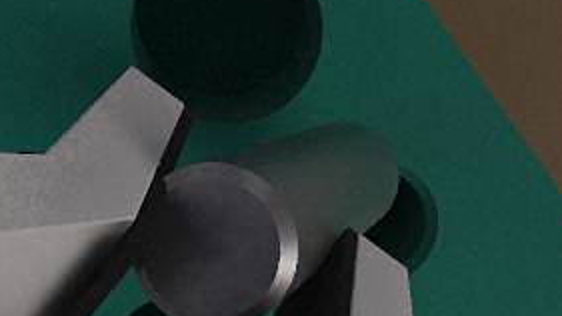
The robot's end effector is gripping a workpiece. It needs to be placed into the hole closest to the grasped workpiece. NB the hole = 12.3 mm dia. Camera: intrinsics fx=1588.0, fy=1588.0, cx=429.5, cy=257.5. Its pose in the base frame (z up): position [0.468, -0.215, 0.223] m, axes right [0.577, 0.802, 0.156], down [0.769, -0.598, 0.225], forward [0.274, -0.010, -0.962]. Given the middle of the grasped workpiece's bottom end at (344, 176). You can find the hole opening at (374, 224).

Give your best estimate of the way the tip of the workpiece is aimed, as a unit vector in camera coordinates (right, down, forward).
[0.10, -0.13, 0.99]
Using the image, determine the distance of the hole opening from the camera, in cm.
18.1 cm
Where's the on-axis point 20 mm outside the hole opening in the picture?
(398, 264)
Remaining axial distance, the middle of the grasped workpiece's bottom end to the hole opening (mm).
Can't tell exactly when looking along the axis: about 0 to 14 mm. A side view would settle it.
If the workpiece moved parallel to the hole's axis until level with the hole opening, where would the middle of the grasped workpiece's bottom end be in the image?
(336, 162)
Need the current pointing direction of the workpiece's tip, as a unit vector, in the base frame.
[0.23, 0.15, -0.96]
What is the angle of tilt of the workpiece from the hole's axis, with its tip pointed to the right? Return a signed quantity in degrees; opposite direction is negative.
+15
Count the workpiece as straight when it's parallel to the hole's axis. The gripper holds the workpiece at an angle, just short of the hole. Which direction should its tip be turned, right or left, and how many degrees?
Left, 15 degrees
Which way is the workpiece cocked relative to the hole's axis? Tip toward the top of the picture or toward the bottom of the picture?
down
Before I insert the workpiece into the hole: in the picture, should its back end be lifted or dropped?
Dropped
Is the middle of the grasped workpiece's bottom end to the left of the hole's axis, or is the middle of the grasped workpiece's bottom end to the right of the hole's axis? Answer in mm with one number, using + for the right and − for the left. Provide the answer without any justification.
-4.2
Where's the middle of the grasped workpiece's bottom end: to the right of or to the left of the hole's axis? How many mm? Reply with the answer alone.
left, 4.2 mm
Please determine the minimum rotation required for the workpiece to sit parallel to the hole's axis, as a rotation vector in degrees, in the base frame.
[-9, 13, 0]
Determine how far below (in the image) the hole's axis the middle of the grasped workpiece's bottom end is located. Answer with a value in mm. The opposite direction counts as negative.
-7.2
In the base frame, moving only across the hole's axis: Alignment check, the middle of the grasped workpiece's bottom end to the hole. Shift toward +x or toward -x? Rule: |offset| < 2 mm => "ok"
+x
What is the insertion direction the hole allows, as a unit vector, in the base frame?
[0.00, 0.00, -1.00]
